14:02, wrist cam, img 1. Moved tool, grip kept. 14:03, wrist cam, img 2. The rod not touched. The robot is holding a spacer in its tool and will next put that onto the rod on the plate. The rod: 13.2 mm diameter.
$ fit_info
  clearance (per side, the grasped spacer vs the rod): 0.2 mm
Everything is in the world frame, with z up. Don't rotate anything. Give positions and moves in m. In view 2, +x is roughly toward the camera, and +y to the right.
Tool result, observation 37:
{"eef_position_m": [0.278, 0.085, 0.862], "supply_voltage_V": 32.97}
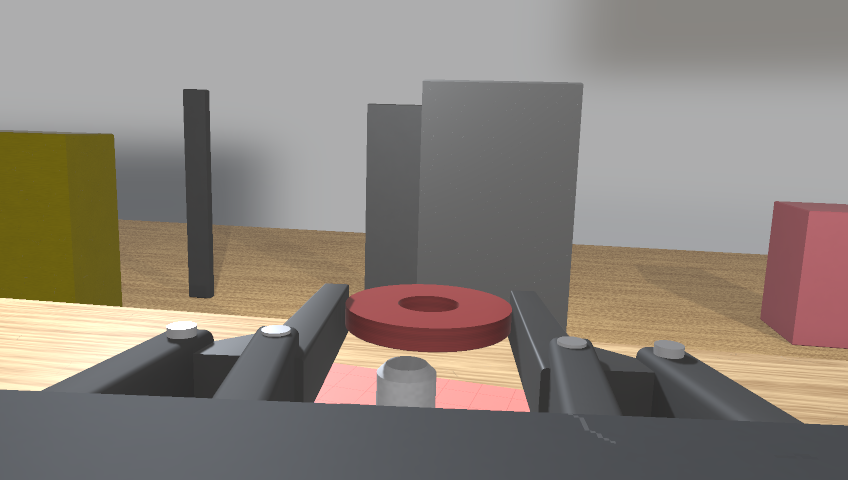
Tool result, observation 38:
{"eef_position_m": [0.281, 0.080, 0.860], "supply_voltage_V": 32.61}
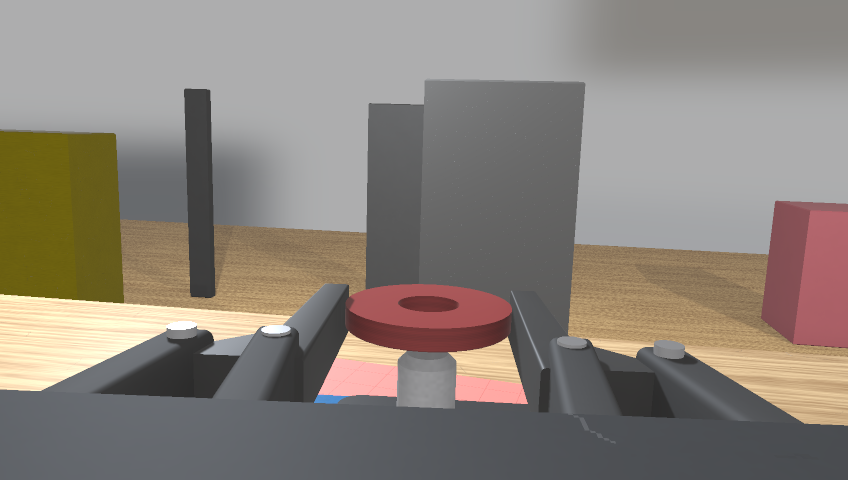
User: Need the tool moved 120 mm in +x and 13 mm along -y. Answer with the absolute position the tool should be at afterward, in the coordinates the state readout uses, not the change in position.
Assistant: [0.401, 0.067, 0.860]

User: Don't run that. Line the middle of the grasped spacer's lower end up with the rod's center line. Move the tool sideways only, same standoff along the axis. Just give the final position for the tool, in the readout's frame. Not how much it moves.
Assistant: [0.281, 0.080, 0.860]
